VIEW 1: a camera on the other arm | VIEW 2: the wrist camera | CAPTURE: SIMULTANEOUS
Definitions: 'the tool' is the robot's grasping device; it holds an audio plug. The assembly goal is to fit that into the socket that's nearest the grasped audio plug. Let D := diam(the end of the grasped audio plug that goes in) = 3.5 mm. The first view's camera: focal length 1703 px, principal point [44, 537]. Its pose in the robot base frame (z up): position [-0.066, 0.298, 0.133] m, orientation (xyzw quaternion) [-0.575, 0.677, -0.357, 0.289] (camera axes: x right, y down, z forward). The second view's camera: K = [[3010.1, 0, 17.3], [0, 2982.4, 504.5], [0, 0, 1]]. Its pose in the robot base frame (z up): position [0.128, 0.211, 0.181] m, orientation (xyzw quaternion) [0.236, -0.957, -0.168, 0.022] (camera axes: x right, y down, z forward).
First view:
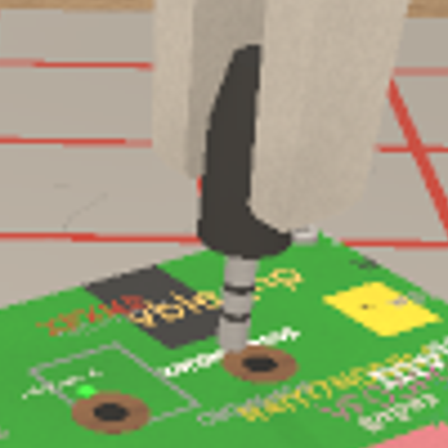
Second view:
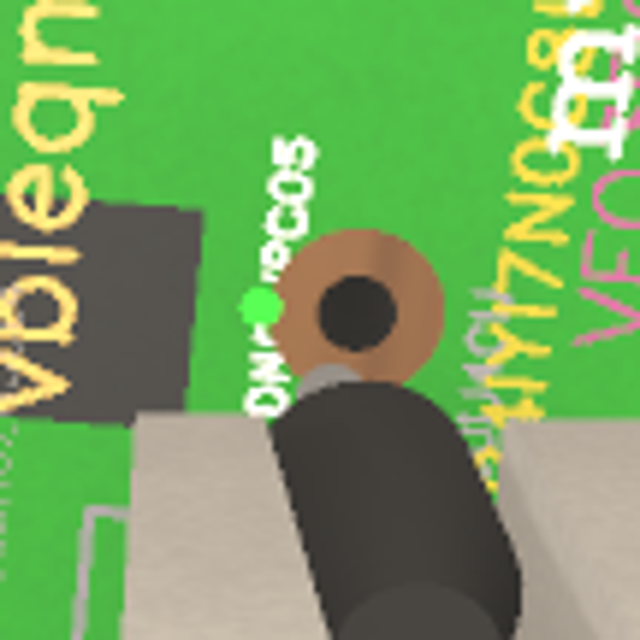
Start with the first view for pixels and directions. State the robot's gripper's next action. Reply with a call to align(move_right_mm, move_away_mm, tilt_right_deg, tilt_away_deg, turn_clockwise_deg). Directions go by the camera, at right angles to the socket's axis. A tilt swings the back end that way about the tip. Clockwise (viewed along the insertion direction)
align(3.4, 1.5, -1, 2, 0)
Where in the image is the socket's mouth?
[259, 364]
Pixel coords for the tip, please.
[231, 346]
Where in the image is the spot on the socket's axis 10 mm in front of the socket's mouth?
[268, 286]
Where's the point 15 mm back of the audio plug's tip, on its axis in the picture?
[245, 228]
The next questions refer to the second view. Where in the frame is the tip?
[329, 394]
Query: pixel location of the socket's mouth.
[356, 313]
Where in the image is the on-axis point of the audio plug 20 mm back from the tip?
[375, 535]
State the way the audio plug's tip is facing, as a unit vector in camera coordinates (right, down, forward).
[0.00, -0.34, 0.94]
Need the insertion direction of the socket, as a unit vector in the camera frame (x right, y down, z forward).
[0.04, -0.33, 0.94]
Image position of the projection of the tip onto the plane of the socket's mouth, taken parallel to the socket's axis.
[326, 378]
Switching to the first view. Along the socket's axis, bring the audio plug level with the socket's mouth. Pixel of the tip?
[229, 367]
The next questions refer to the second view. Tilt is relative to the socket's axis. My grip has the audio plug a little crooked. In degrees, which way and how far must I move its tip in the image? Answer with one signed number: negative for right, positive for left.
-2°
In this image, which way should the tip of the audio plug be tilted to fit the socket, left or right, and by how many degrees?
Right, 2 degrees
